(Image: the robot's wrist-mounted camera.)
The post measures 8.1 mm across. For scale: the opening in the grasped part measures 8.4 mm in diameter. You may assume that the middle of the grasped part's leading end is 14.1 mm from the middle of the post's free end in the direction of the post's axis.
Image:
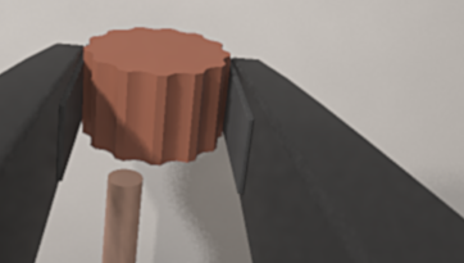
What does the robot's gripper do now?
Swing the grasped part's rear end 3 degrees away from the camera, pivoting on its leading end. Move the grasped part 5 mm left and 4 mm away from the camera. Then push it straight on.
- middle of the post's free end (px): [125, 177]
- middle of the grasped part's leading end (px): [152, 128]
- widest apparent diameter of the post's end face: 36 px
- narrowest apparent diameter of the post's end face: 18 px
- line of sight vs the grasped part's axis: 63 degrees
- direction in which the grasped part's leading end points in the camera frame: [-0.07, 0.96, 0.29]
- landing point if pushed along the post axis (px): [147, 188]
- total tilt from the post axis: 4 degrees
